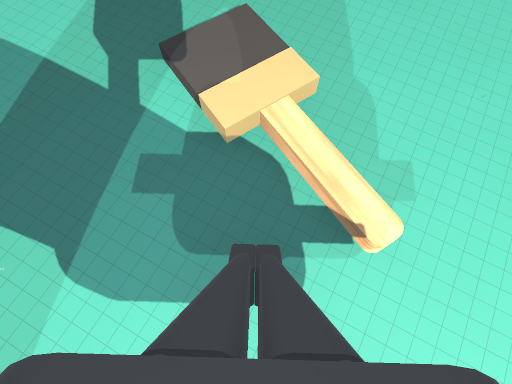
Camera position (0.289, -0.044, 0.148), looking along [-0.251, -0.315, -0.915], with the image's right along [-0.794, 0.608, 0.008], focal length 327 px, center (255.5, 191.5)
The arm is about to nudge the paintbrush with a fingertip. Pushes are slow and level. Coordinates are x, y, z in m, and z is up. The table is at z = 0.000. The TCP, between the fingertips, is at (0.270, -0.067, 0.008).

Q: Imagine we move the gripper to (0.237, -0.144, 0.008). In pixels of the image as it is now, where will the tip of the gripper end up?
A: (216, 107)

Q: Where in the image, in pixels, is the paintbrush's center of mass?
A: (263, 98)

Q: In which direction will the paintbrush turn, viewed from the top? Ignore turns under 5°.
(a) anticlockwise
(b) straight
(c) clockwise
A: c
